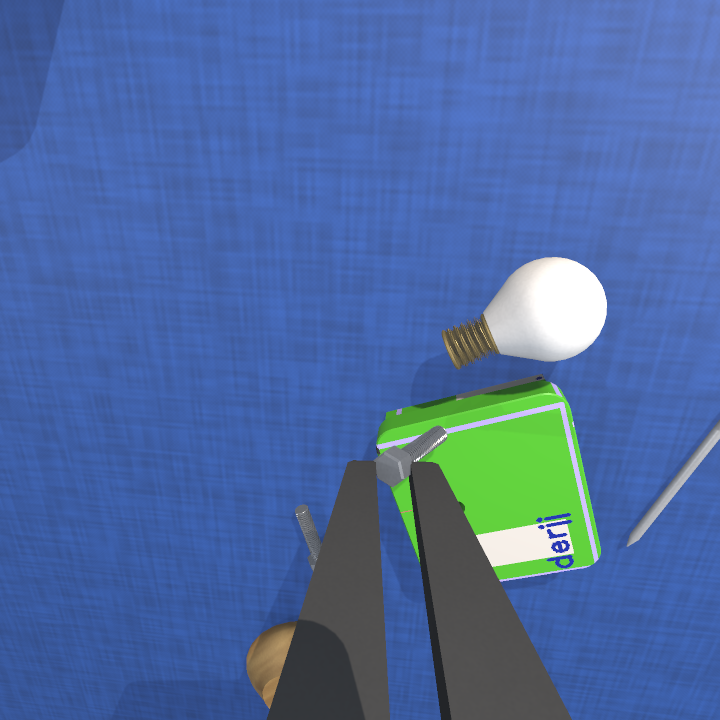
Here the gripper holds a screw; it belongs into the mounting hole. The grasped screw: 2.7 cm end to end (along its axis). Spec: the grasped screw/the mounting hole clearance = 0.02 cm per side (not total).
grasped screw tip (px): (439, 433)
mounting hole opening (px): (456, 508)
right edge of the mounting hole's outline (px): (465, 508)
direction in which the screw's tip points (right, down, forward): [0.58, -0.21, 0.78]
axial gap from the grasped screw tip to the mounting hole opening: 5.1 mm
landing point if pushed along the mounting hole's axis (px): (439, 424)
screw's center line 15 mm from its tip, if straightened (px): (441, 465)

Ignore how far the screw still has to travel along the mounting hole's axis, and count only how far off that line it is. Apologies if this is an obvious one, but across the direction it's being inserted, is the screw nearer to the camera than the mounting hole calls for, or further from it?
nearer

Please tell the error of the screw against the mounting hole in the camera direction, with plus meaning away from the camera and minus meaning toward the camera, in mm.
-29.9 mm

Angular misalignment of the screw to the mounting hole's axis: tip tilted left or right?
right

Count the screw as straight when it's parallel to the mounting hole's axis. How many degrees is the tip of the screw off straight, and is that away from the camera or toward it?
12.2°, away from the camera
